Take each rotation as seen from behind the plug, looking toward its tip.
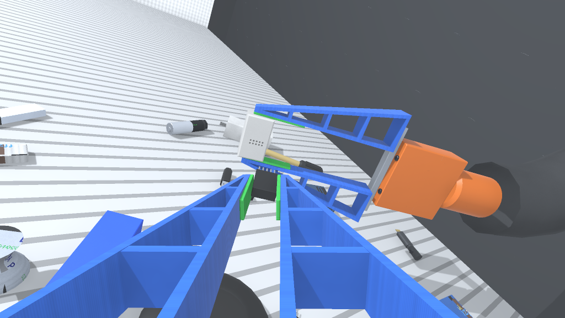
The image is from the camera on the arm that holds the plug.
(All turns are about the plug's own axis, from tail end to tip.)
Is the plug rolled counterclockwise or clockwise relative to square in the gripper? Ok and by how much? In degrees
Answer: clockwise, 14.8°

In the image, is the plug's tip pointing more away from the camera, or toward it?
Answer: away

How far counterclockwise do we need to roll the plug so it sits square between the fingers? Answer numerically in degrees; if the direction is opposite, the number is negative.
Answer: 14.8
